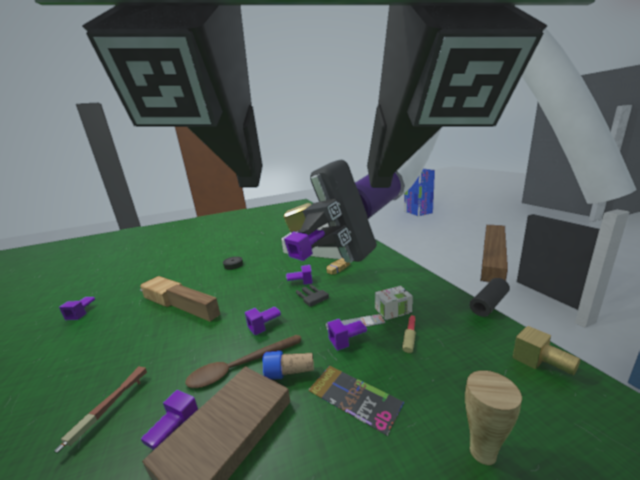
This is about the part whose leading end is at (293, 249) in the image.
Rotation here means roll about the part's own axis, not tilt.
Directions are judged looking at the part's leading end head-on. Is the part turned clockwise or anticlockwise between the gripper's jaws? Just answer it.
clockwise

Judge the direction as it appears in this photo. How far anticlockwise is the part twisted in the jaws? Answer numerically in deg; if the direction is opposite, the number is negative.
-12.2

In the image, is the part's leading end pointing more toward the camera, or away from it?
toward

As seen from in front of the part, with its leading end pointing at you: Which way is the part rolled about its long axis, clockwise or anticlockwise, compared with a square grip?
clockwise
